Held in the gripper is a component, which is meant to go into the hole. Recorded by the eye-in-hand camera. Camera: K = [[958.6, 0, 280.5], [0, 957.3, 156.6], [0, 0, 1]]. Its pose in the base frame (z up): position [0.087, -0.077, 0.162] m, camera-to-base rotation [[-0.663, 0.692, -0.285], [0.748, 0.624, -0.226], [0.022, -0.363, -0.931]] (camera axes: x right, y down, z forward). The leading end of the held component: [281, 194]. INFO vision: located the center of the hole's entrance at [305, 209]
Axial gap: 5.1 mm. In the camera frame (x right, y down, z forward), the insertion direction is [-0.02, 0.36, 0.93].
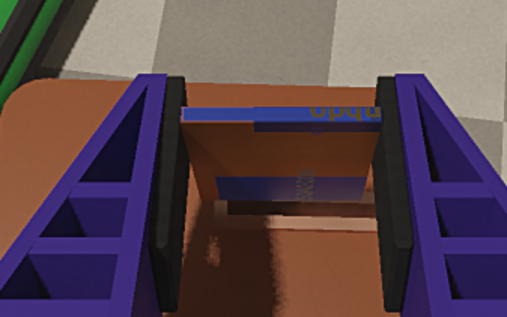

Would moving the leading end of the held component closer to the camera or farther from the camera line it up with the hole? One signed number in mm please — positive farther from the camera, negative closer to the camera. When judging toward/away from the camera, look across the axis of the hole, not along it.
-0.2
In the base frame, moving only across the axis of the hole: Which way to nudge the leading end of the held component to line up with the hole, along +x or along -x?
-x
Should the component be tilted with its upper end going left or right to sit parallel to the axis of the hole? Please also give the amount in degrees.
right, 1°
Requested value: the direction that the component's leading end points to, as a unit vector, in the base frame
[-0.04, 0.00, -1.00]
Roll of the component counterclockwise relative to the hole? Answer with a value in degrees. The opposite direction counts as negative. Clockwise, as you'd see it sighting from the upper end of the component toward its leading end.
1
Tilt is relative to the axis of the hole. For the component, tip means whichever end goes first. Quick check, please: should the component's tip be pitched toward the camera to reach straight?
Yes
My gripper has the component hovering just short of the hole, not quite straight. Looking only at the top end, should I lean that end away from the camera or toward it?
Away from the camera.
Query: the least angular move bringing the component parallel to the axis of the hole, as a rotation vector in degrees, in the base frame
[0, -2, 0]
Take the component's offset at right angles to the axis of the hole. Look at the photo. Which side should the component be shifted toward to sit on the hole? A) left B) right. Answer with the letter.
B
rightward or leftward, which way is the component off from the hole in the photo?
leftward
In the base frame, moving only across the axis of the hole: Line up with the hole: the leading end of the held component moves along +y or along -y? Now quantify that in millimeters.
+y, 3.3 mm
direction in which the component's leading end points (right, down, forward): [0.00, 0.34, 0.94]
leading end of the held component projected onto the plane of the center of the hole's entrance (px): [280, 205]
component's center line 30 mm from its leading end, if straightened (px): [286, 113]
